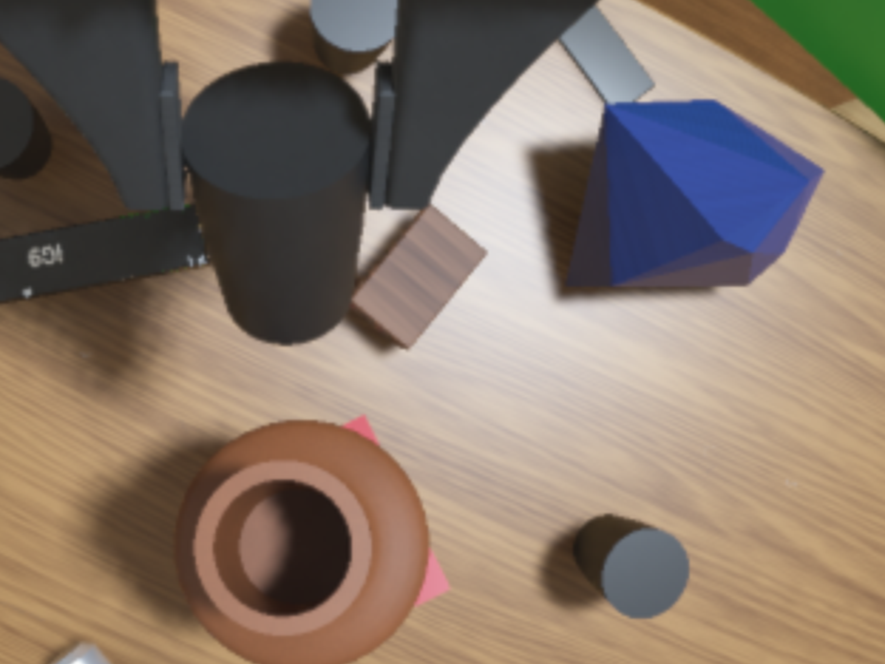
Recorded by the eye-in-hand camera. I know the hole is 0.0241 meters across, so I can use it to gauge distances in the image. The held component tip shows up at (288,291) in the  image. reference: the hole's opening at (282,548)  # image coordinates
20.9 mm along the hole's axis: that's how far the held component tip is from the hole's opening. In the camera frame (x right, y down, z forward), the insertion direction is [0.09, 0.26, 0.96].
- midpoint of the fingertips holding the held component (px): (276,193)
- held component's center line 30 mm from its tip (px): (278,164)
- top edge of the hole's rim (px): (282,479)
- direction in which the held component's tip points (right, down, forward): [0.06, 0.61, 0.79]
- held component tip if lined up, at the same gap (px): (271,549)
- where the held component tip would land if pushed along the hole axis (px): (297,317)
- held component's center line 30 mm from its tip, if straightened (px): (270,239)

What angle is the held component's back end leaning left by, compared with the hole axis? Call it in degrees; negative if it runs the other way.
-2

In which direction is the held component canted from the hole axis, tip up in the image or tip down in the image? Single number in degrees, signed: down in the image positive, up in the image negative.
22

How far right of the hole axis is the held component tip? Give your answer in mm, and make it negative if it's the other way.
2.7

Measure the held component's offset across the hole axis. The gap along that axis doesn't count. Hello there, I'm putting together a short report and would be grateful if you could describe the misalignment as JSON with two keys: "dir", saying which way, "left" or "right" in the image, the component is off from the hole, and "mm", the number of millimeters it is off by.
{"dir": "right", "mm": 2.7}

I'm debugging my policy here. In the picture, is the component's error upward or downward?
Upward

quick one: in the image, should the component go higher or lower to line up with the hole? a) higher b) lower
b
